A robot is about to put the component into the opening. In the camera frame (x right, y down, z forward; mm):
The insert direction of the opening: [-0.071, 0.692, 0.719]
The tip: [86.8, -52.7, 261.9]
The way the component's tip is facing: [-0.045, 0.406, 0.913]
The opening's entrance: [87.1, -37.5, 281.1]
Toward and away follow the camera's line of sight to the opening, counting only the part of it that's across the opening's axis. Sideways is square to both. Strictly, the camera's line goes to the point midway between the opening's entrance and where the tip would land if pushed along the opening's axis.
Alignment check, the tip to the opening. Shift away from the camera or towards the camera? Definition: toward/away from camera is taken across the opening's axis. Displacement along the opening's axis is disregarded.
away

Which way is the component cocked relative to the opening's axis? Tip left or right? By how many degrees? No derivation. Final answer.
7° left

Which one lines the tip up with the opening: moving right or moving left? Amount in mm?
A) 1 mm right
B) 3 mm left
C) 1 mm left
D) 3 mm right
A

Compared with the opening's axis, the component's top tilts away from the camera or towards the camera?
towards
